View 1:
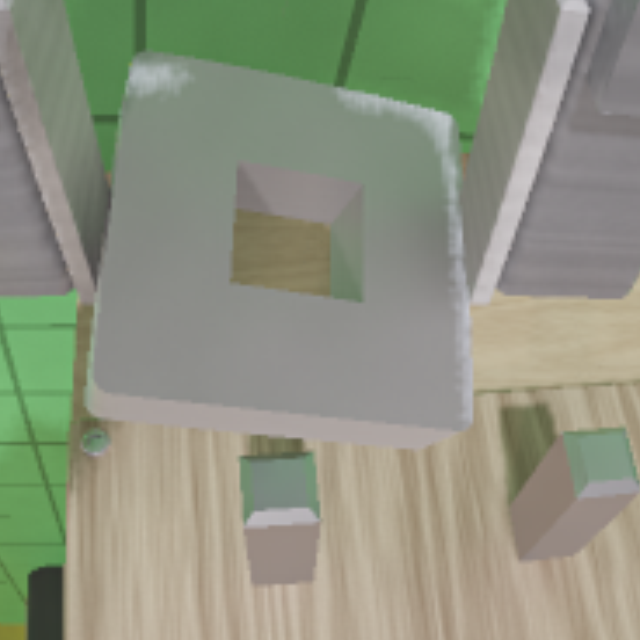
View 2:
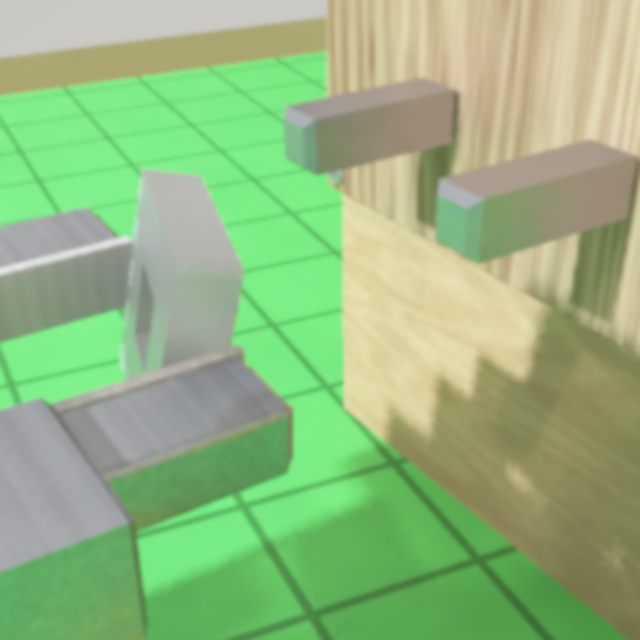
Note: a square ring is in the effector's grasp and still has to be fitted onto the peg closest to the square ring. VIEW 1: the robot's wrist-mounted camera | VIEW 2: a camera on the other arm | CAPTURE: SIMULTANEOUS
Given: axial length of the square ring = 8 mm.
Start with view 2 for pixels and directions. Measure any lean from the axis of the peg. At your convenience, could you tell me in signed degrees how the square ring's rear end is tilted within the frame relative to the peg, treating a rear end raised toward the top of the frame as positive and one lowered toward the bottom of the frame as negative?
+19.4°
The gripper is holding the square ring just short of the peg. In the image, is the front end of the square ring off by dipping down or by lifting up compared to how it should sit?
down
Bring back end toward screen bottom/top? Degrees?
Toward screen bottom, 19.4°
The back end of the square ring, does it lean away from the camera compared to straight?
Yes
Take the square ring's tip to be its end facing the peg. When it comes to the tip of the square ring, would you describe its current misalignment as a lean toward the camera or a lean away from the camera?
Toward
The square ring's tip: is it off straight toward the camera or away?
Toward, by 8.1°.
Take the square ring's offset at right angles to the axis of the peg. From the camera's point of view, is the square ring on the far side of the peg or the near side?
The far side
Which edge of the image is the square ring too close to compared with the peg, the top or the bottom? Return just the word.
bottom
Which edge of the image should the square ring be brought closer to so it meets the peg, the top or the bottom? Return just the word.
top
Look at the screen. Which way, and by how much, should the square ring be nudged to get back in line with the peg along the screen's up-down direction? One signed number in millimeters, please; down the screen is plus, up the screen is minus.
-3.4 mm
